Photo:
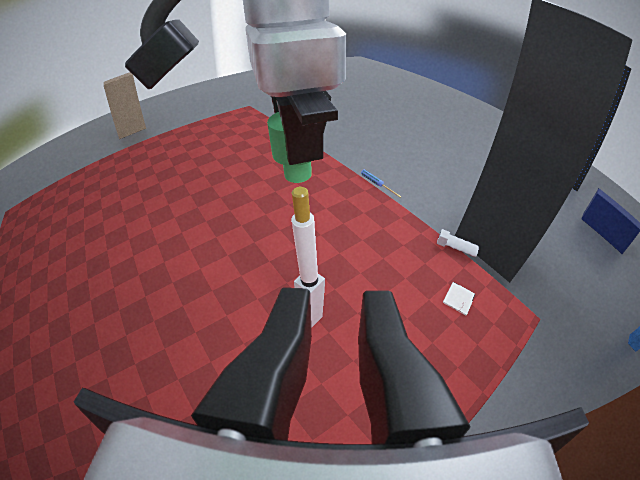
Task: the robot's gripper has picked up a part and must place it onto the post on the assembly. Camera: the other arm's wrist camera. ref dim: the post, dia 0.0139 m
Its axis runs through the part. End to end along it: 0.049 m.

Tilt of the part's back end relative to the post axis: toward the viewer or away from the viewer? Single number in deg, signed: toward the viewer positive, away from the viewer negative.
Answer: 0
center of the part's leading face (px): (298, 174)
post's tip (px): (299, 190)
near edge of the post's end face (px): (300, 195)
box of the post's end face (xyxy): [293, 186, 306, 195]
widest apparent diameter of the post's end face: 13 px
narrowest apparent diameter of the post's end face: 8 px
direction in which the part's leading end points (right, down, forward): [0.03, 0.64, 0.77]
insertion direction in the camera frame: [0.03, 0.64, 0.77]
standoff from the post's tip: 17.0 mm
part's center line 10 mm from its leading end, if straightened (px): (297, 164)
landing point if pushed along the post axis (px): (299, 190)
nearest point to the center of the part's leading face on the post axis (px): (298, 174)
